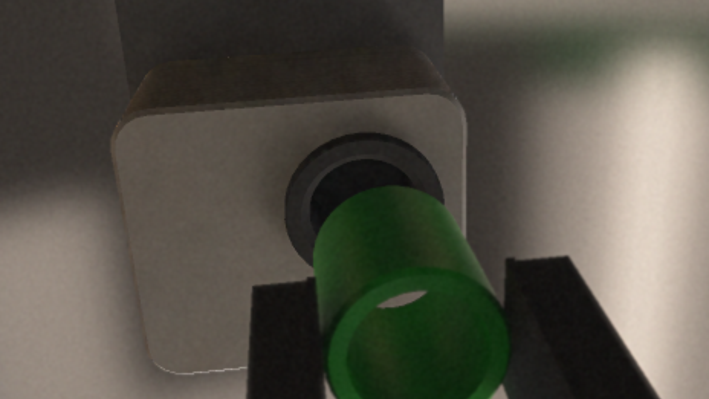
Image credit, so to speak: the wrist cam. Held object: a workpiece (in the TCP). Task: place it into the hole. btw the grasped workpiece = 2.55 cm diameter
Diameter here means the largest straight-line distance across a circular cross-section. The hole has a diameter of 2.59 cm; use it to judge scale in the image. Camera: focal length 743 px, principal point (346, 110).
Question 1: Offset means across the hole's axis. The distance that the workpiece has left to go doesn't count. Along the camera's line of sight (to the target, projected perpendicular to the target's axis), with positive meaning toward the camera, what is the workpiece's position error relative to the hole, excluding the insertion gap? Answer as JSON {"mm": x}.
{"mm": 15.0}
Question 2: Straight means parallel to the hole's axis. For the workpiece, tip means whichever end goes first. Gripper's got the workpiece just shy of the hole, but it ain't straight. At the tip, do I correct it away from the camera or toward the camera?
Toward
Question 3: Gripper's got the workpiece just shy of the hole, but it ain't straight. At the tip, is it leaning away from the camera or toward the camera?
Away
